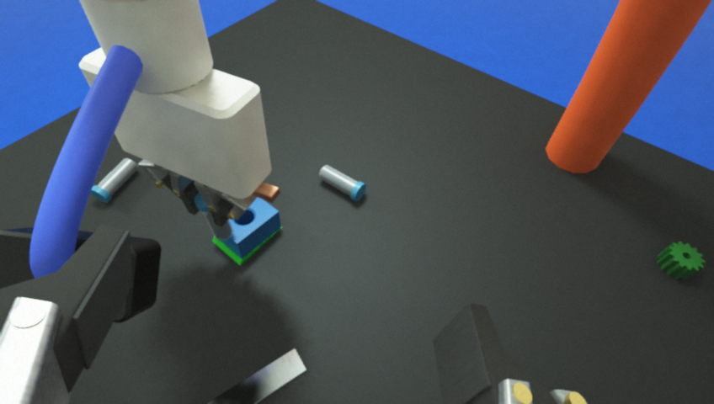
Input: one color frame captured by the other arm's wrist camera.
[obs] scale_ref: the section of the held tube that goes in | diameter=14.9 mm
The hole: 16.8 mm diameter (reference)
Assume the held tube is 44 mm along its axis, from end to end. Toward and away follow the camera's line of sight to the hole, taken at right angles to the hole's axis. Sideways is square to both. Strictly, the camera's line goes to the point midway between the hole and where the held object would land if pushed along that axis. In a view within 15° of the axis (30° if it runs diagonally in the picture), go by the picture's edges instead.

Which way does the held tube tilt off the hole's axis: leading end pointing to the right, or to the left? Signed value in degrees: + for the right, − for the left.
+3.8
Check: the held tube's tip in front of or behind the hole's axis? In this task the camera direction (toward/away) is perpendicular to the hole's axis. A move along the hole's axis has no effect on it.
In front
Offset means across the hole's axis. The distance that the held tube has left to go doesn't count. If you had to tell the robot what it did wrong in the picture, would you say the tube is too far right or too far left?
I'd say it's too far left.
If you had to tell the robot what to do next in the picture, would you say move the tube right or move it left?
I'd say move it right.
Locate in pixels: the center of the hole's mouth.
(243, 216)
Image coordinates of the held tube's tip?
(224, 233)
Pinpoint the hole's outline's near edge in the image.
(246, 223)
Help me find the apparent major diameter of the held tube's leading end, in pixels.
18 px
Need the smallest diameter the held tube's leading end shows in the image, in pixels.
13 px
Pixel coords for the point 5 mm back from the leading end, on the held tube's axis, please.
(222, 229)
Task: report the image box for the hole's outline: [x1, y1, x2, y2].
[233, 208, 254, 224]
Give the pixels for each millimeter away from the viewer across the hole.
0.9
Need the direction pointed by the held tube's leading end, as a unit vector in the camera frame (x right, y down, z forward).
[0.01, 0.64, 0.77]
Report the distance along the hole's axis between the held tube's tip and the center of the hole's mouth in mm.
4.8 mm
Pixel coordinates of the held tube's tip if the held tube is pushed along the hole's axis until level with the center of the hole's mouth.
(225, 237)
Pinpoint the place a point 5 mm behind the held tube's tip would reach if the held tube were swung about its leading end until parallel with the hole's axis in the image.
(223, 229)
